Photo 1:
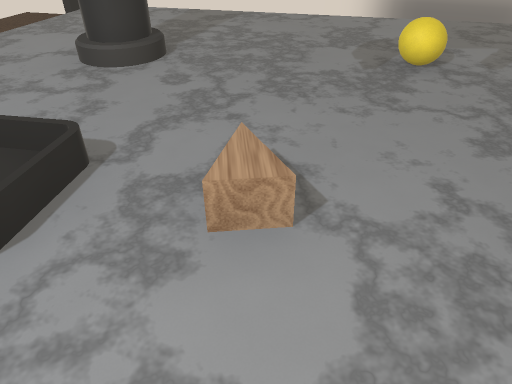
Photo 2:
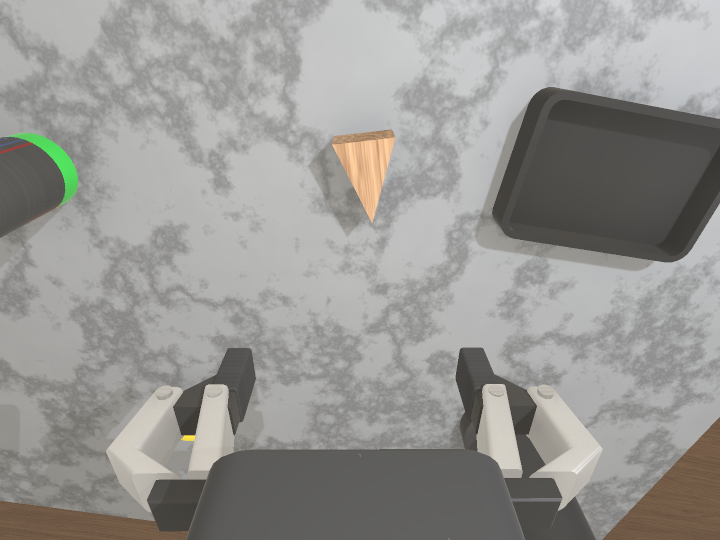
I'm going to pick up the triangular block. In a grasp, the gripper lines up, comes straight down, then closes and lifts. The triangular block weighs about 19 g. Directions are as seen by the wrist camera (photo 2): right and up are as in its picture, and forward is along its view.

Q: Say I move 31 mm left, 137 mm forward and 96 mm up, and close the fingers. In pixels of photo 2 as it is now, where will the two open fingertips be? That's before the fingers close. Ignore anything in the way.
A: [260, 180] and [365, 181]

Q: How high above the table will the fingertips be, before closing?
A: 10 mm

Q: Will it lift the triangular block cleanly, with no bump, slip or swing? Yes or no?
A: No

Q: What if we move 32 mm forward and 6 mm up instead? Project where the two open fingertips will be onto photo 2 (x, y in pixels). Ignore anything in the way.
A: [273, 333] and [439, 333]

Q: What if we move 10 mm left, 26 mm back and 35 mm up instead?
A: [195, 266] and [443, 266]

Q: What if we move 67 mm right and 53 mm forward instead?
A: [418, 338] and [567, 338]

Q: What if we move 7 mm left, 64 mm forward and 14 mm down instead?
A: [271, 362] and [413, 362]
